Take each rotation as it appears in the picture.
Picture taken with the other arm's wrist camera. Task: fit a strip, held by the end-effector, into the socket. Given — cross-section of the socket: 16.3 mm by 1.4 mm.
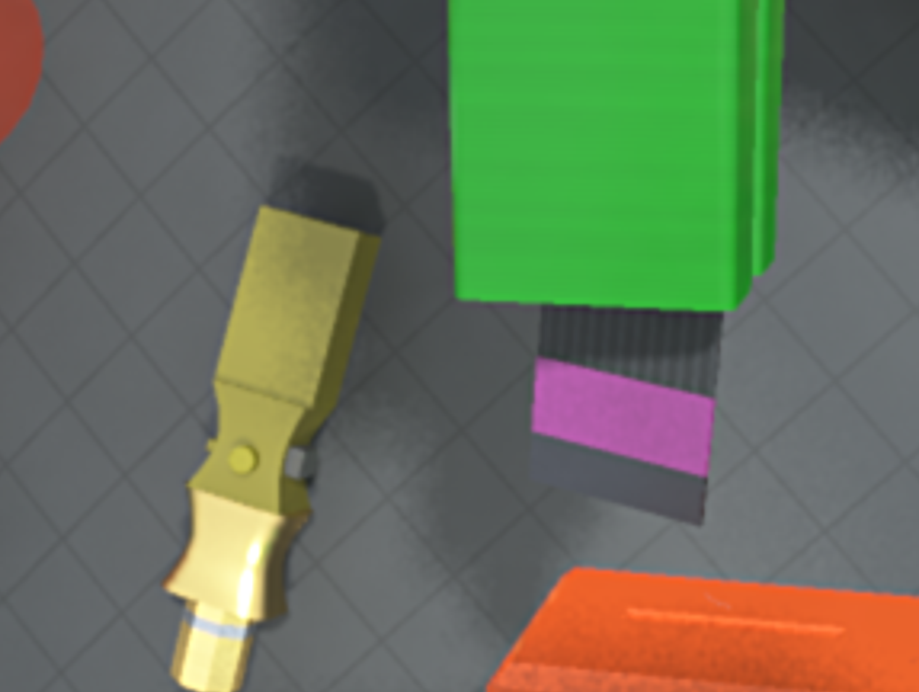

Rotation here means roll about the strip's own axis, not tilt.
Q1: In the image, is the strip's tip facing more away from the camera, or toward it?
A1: Away
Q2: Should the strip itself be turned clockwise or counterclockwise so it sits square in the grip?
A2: Counterclockwise
